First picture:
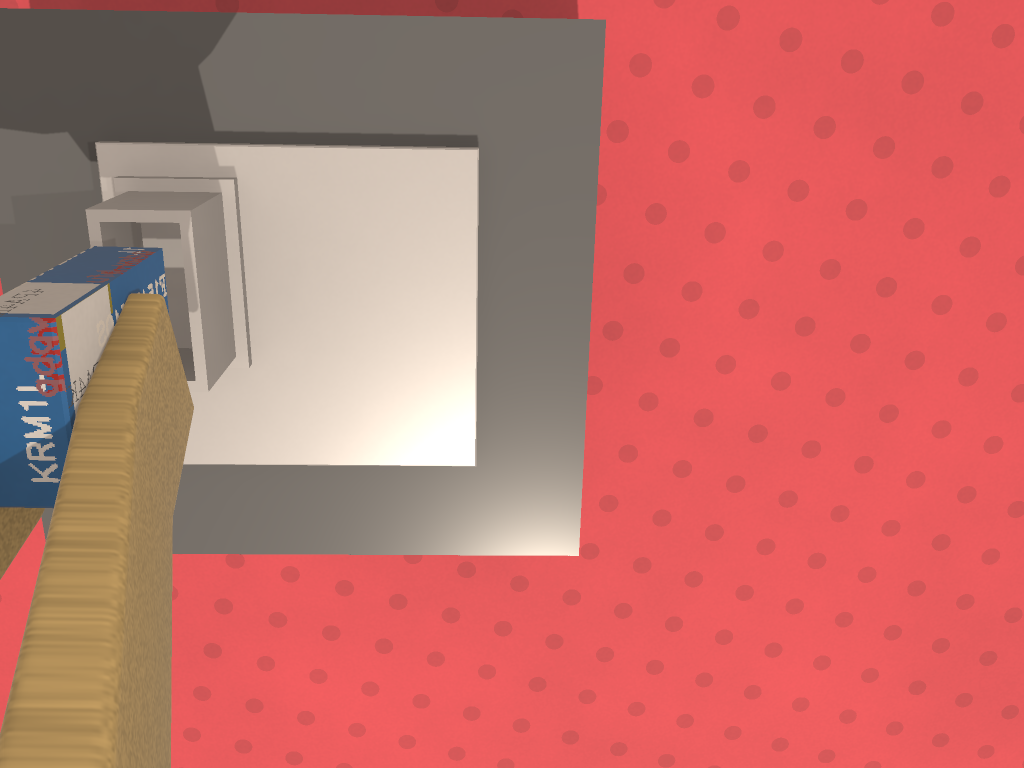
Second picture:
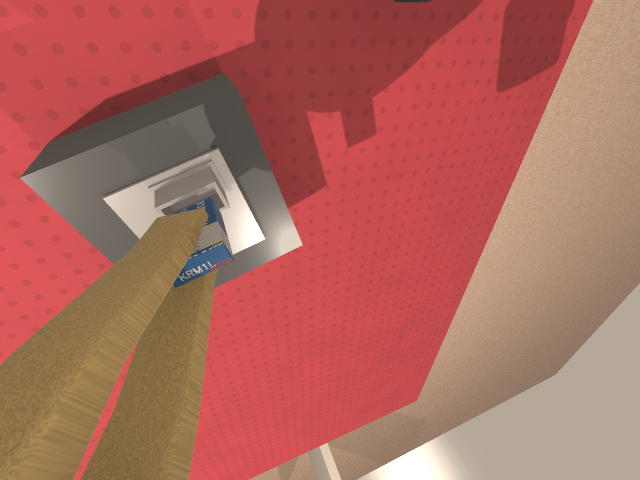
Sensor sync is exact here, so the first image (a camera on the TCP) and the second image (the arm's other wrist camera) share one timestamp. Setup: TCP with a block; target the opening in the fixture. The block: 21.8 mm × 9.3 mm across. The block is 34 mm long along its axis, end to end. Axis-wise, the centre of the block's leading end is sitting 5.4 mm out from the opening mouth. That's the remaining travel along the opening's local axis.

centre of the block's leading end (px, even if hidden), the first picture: [137, 323]
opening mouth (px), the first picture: [149, 303]
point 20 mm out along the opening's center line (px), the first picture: [95, 346]
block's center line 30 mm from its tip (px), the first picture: [41, 403]
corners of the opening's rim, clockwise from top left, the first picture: [99, 221], [179, 222], [195, 381], [120, 380]
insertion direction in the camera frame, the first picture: [-0.02, -0.35, 0.94]
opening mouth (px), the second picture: [194, 208]
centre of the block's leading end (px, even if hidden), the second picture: [192, 215]
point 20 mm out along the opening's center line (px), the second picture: [198, 233]
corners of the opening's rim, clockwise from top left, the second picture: [160, 209], [213, 186], [225, 206], [175, 228]
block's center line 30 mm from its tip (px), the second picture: [198, 259]
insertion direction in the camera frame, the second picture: [-0.38, -0.56, 0.73]
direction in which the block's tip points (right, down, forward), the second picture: [-0.38, -0.56, 0.73]
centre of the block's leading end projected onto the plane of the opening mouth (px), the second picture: [191, 209]
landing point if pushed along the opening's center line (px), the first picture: [150, 312]

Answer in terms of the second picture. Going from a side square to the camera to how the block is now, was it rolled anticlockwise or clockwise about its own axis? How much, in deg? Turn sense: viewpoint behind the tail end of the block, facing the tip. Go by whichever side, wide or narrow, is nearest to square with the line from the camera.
anticlockwise, 22°

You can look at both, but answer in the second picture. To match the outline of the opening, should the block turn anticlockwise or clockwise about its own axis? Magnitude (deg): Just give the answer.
anticlockwise, 1°

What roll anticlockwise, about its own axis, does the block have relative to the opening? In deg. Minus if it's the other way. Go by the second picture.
-1

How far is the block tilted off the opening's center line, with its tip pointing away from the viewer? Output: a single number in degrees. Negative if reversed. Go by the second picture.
0

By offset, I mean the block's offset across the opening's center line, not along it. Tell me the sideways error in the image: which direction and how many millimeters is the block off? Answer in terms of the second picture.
Left, 1.2 mm

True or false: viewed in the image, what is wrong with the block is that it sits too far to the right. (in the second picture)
False

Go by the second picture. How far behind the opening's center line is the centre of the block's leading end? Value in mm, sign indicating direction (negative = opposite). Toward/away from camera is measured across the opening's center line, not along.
0.5

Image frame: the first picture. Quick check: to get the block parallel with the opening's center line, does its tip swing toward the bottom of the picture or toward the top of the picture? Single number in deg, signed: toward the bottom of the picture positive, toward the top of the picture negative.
0

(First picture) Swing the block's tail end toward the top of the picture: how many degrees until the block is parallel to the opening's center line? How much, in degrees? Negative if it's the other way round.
0
